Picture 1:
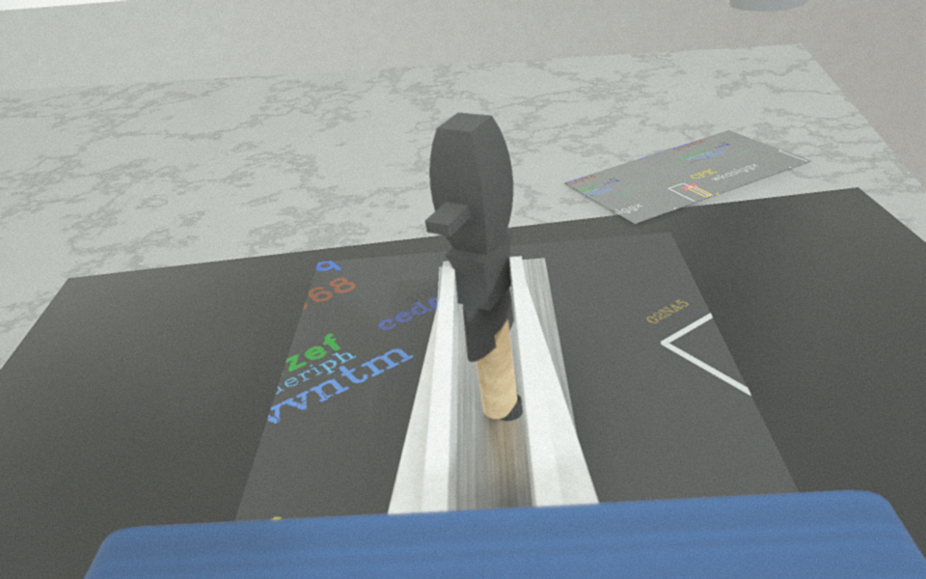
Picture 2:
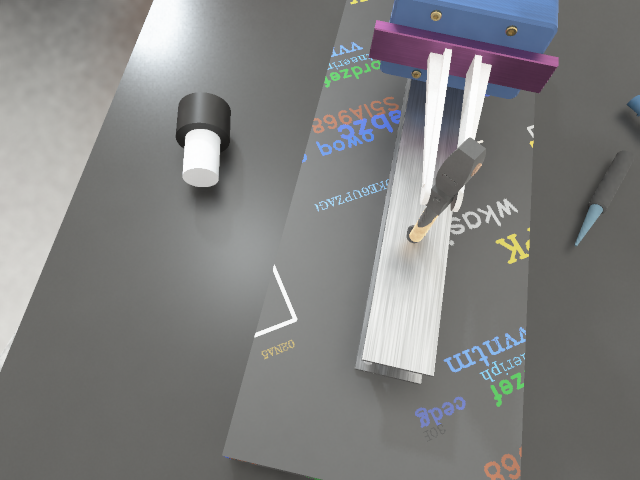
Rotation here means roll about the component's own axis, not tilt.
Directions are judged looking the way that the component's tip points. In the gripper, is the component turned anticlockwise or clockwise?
Clockwise
